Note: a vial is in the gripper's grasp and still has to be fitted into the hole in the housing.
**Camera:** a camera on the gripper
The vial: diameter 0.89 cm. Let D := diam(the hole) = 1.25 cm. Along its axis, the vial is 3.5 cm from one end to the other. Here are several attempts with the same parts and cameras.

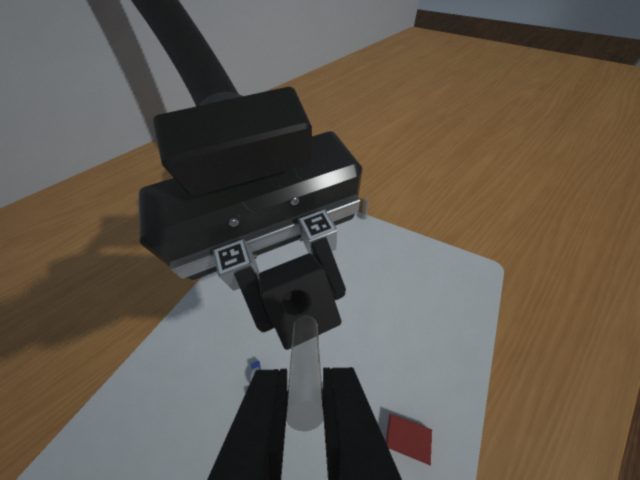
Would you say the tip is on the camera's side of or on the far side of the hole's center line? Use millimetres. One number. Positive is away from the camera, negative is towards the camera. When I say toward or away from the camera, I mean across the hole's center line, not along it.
-2.0

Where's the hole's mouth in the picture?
[296, 303]

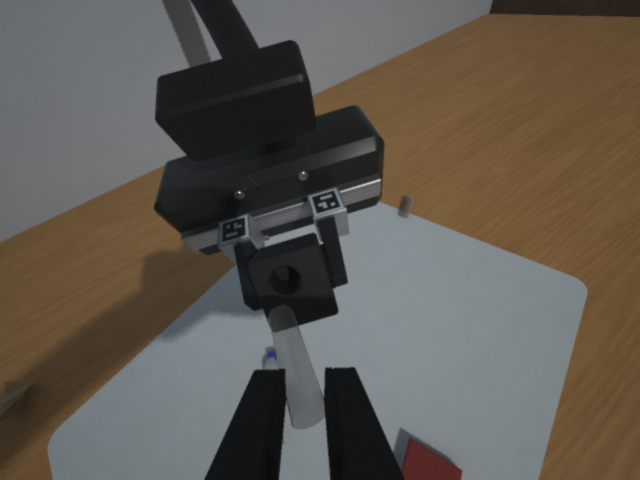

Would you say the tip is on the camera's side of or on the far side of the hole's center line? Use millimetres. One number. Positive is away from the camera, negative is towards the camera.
6.7

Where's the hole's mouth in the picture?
[285, 281]

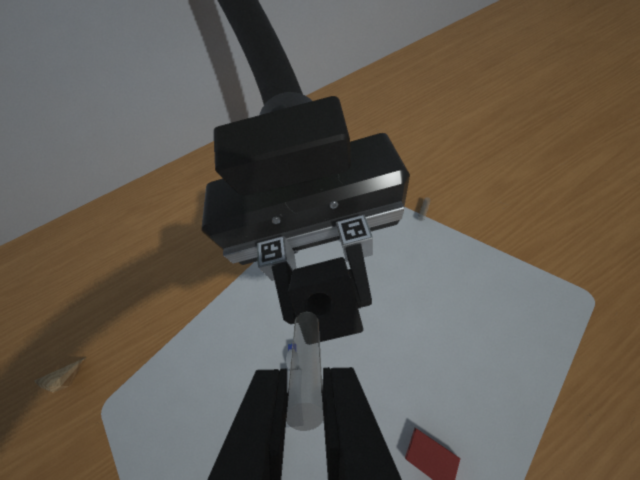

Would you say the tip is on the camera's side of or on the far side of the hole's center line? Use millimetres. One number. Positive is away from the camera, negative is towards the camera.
-8.4

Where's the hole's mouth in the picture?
[319, 305]

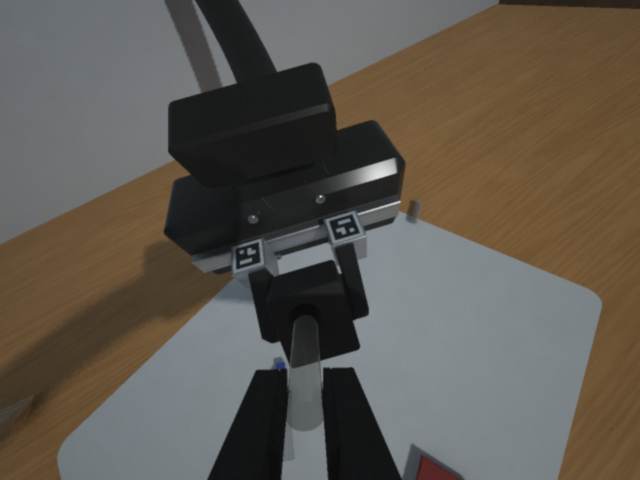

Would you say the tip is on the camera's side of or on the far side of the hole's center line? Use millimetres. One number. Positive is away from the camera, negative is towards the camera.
0.0

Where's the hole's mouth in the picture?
[305, 318]

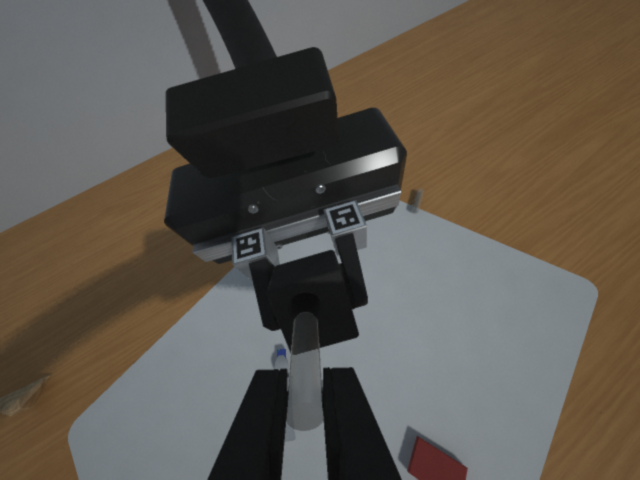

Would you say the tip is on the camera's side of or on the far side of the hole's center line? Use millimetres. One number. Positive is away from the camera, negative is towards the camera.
1.6

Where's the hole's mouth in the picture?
[305, 307]

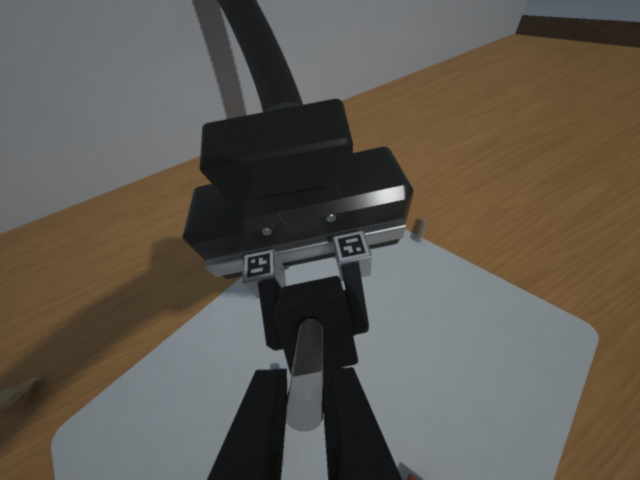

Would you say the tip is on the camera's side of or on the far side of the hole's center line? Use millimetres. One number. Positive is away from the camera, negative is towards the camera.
-6.5

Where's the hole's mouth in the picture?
[309, 330]

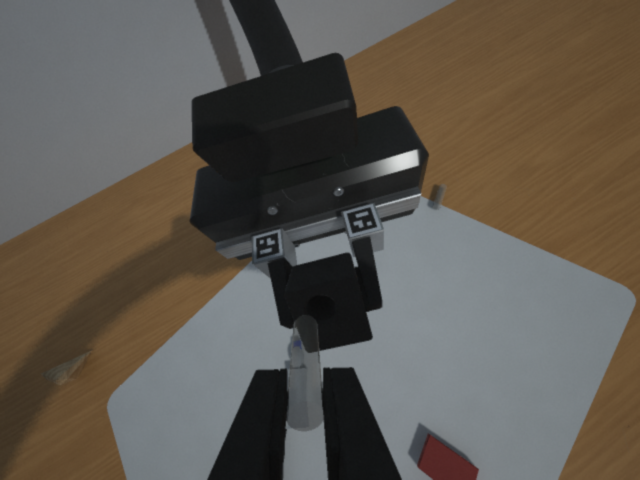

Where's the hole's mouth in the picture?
[321, 309]

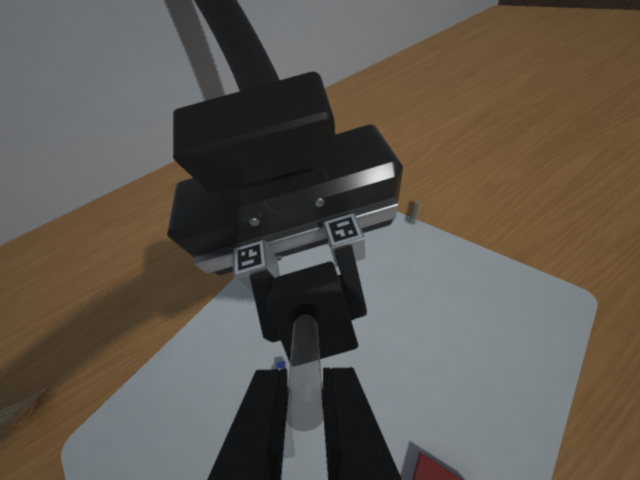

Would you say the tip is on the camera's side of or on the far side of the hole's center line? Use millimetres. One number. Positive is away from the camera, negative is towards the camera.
-1.8

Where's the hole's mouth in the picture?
[305, 318]
